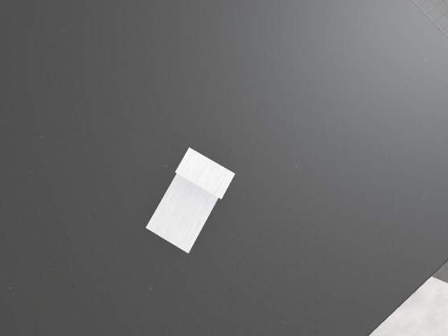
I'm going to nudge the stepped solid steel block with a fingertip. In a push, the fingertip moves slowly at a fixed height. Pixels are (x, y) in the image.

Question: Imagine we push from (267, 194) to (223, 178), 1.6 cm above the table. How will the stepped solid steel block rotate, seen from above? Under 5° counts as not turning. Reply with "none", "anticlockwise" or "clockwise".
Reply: anticlockwise

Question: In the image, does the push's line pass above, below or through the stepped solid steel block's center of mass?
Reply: Above it

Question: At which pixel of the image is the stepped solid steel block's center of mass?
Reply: (195, 188)
